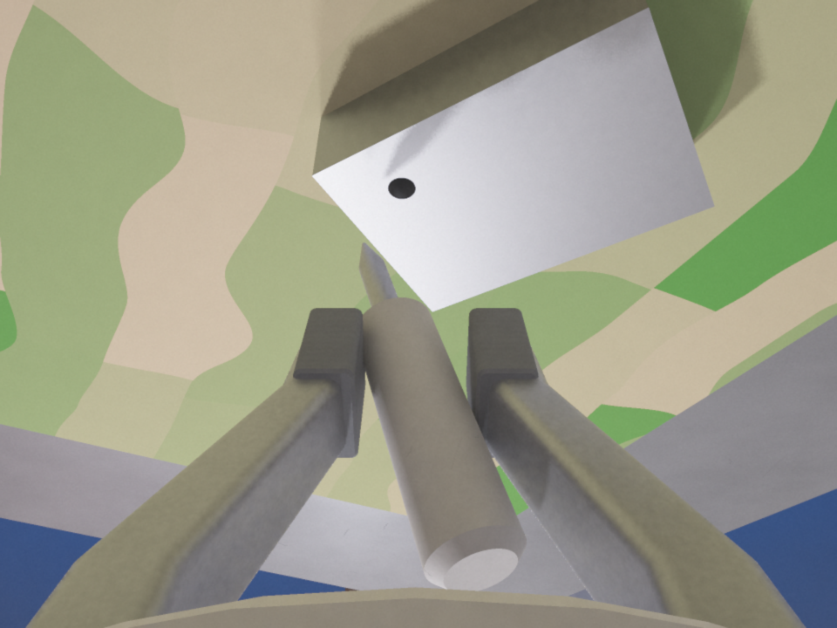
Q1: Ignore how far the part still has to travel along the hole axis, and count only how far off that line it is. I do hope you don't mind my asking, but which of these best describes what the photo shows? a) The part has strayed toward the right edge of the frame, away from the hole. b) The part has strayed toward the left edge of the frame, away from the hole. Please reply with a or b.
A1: b

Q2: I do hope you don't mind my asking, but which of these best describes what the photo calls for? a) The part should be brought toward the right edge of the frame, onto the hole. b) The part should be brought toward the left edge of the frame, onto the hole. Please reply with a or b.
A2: a

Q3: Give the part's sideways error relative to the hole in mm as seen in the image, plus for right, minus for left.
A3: -7.4 mm

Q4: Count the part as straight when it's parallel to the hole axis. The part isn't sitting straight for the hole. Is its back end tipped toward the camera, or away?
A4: Toward

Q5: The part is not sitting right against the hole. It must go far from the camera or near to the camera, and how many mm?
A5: Near to the camera, by 6.5 mm.

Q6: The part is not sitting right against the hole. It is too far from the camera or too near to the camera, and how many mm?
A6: Too far from the camera, by 6.5 mm.

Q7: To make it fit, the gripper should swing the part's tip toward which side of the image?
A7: Right

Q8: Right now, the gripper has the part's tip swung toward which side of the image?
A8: Left
